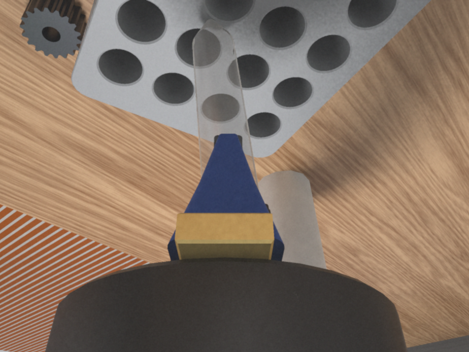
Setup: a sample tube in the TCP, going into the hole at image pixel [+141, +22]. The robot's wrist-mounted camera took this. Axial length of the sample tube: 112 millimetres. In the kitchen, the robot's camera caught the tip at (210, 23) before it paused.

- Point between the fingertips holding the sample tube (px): (228, 174)
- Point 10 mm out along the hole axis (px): (139, 35)
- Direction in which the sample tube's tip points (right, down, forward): [-0.10, -0.81, 0.58]
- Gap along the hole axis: 1.3 mm
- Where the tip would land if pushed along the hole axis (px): (210, 21)
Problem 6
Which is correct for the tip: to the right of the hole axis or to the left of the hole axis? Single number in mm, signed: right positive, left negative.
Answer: +31.0
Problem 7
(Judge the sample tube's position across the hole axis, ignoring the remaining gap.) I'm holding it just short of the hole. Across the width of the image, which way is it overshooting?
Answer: To the right.
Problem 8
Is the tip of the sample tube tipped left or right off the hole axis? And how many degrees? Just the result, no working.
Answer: 3 degrees left
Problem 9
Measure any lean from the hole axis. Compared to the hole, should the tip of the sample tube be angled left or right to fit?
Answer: Right.
